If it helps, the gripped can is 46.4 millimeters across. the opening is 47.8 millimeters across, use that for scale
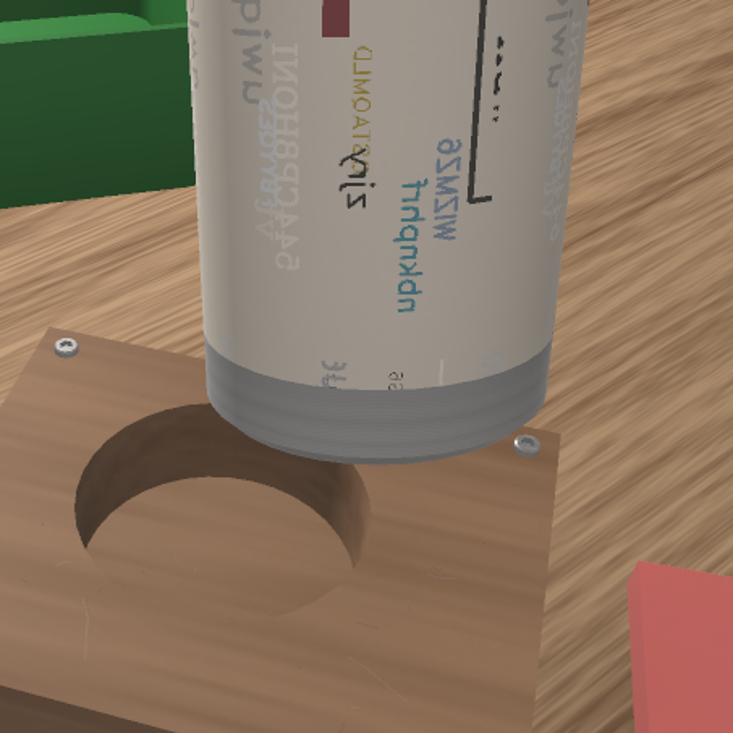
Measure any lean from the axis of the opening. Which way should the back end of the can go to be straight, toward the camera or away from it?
Toward the camera, by 17°.

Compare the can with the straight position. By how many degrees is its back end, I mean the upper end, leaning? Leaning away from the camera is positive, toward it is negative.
+17°

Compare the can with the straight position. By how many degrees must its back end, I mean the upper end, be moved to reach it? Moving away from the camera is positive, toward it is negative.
-17°

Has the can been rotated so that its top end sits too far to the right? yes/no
no

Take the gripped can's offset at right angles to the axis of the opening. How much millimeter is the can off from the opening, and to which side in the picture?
20 mm to the right

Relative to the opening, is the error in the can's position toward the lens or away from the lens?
Toward the lens

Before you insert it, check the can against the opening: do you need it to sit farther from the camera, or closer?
Farther
